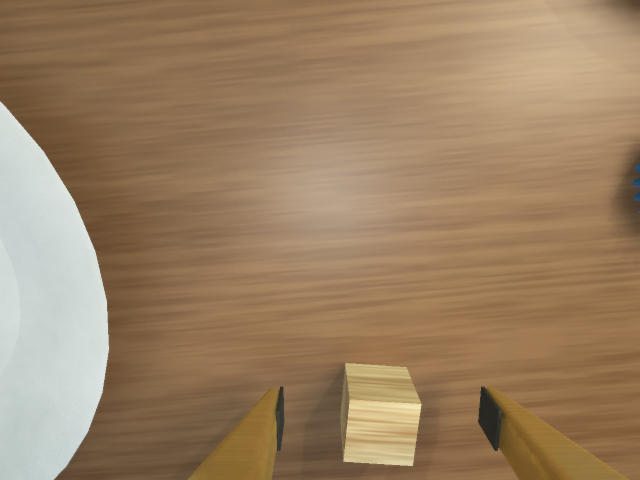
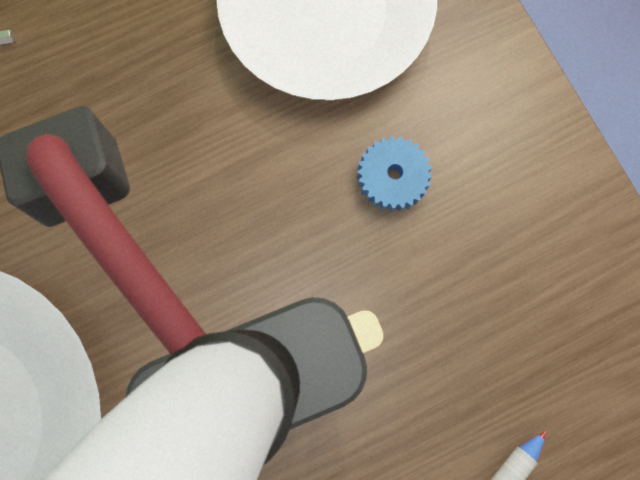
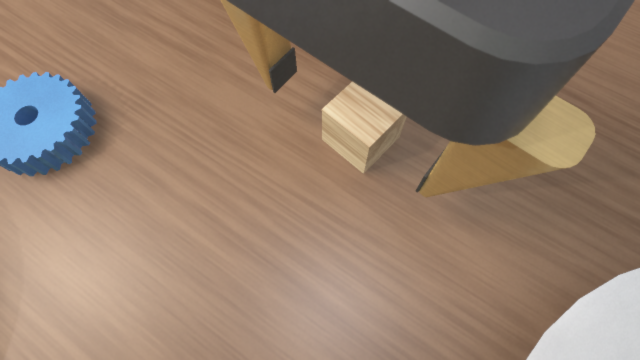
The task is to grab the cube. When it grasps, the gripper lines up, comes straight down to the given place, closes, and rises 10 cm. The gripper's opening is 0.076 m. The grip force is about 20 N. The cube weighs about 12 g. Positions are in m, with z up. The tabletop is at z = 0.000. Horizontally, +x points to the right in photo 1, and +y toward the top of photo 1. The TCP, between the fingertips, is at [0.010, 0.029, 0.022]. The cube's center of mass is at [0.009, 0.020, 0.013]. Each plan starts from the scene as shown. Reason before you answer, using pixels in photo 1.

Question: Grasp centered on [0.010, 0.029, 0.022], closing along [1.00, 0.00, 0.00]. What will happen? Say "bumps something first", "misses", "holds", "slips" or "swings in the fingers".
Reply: Open fingertips: [283, 404] and [479, 404]
Their height above the table: 0.022 m
Way in: clear.
The fingers overlap it by 0.005 m from their tips.
Width at the pads: 0.027 m
Once gripped, the pads press on it head-on.
Weight: about 12 g
Center of mass: [377, 411], 0.009 m horizontally from the middle of where it's gripped
The pads can hold that.
Answer: holds

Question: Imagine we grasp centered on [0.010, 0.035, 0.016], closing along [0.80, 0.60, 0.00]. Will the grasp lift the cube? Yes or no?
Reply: Open fingertips: [306, 433] and [463, 330]
Their height above the table: 0.016 m
Way in: clear.
The fingers overlap it by 0.011 m from their tips.
They meet a corner or a slope.
That's too steep for friction to hold.
Answer: No

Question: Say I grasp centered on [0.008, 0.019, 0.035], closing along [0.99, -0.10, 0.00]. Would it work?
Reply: Open fingertips: [275, 443] and [484, 462]
Their height above the table: 0.035 m
Way in: clear.
Between the pads: nothing. They close 0.008 m short of it.
Answer: No.
